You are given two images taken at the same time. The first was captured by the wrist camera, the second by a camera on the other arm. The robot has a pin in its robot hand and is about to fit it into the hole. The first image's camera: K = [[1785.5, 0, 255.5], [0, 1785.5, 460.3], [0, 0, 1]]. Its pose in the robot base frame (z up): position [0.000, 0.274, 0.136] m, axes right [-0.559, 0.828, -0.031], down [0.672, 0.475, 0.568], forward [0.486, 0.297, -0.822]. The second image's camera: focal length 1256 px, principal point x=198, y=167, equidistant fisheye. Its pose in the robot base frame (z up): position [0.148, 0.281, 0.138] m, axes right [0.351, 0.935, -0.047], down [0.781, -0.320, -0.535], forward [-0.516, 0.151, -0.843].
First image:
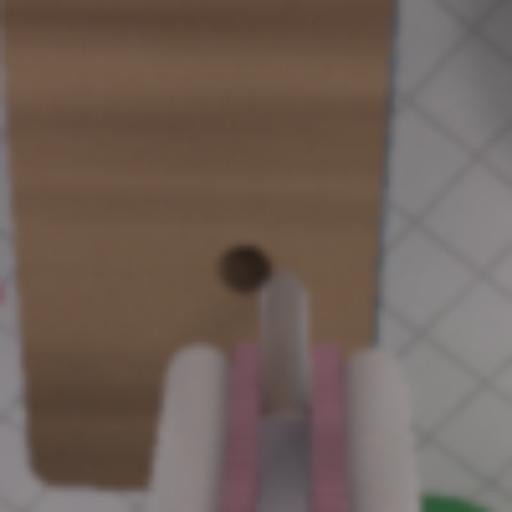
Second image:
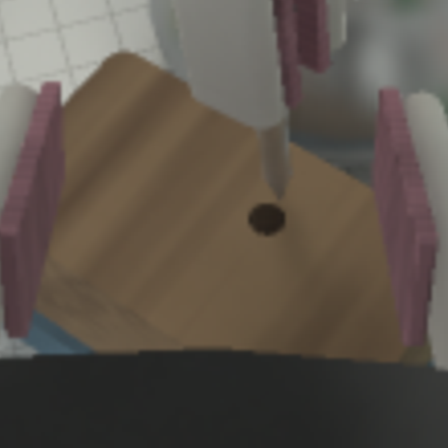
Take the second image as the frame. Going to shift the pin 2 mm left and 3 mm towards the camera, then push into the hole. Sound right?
No. Swing the pin's rear end 4.3° right and 4.3° towards the camera, pivoting on its tip. Then make that move, and slide it straight in.
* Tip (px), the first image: x=283, y=269
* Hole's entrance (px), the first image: x=244, y=269
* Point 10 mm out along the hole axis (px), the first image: x=240, y=324
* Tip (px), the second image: x=280, y=198
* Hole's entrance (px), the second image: x=267, y=219
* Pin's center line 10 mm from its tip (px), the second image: x=275, y=154
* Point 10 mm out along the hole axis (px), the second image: x=267, y=180
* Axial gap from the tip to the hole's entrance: 0 mm
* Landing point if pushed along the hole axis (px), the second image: x=280, y=199
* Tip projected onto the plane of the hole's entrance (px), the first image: x=283, y=268

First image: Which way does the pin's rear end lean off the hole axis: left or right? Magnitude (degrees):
Right, 1.0°

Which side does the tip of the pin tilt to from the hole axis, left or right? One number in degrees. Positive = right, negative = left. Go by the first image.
-1.0

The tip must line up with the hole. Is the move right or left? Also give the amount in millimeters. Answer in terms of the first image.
Left, 4 mm
